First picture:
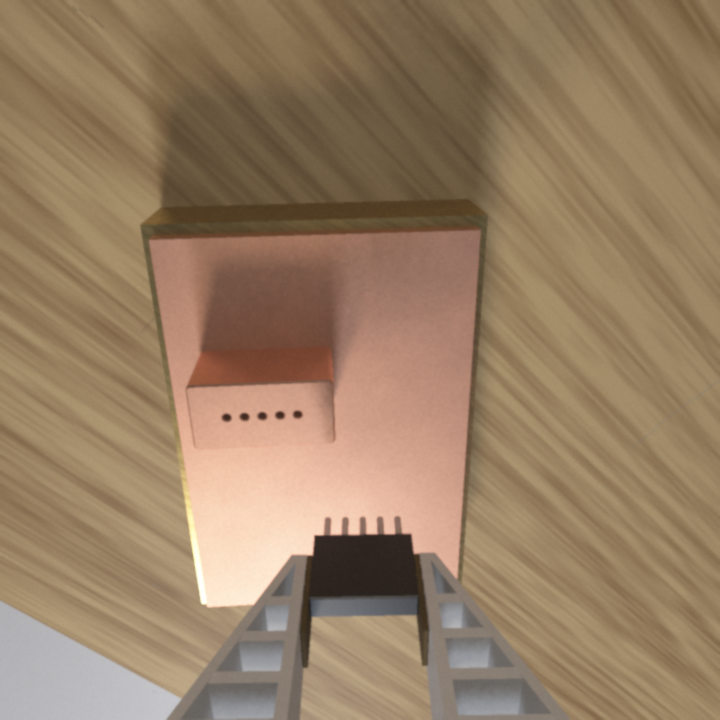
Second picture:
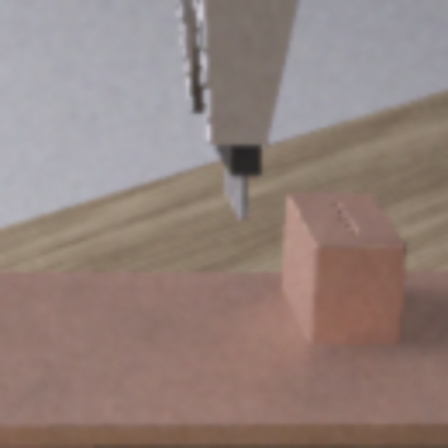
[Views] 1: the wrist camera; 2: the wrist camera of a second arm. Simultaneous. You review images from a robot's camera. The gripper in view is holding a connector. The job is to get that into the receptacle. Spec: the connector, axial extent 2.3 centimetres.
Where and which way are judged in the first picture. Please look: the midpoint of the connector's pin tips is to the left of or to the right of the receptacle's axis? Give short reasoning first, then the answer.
Leading end at (362,519), receptacle at (262,416)
Gap along the axis ≈ 7.7 mm
Pushed straight in, it lands at (360,495)
Its miss has a component of 98.8 px to the right
Scale that way ≈ 4.88 px/mm
Offset = 98.8 / 4.88 = 20.2 mm
So: Right

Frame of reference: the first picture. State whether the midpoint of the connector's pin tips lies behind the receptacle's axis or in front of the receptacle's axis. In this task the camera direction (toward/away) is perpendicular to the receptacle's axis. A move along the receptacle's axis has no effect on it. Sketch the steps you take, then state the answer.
The first picture: leading end at (362,519), receptacle at (262,416)
The second picture: leading end at (236,206), receptacle at (344,217)
Let g be the gap along the axis, d the offset away from the first picture's camera, and s the offset to the right in the first picture
s ≈ 20.2 mm
In the first picture it looks 17.5 mm out along the axis: 0.5 g + 0.85 d - 0.14 s = 17.5
In the second picture it looks 0.7 mm out along the axis: 0.96 g - 0.04 d - 0.29 s = 0.7
Solving: g = 7.6 mm, d = 19.4 mm
So: Behind

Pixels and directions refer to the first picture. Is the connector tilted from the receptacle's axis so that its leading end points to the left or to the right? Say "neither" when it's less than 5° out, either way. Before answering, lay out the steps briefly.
Leading end at (362,519)
20 mm back along its center line: (363,595)
If it were straight, that would be at (370,594)
The difference has a component of 6.3 px to the left
At about 5.78 px/mm, that's 6.3 / 5.78 = 1.1 mm
Its tail end leans asin(1.1 / 20) = 3° that way, so its leading end points to the right
So: neither

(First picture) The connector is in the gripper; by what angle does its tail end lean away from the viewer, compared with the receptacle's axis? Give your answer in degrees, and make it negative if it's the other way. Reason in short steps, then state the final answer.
Leading end at (362,519)
20 mm back along its center line: (363,595)
If it were straight, that would be at (370,594)
The difference has a component of 1.0 px away from the viewer
At about 4.36 px/mm, that's 1.0 / 4.36 = 0.2 mm
Its tail end leans asin(0.2 / 20) = 1° that way, so its leading end points toward the viewer
So: 1

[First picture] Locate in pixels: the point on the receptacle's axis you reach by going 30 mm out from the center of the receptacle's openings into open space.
(246,513)

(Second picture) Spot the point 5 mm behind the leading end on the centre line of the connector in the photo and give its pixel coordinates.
(236,174)

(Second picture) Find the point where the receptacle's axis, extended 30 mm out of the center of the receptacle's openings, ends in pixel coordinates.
(355,35)

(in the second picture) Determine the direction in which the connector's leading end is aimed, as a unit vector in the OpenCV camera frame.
[0.01, 0.97, 0.26]

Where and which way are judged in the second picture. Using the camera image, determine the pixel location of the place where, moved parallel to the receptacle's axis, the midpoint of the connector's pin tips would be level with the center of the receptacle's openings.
(234,255)
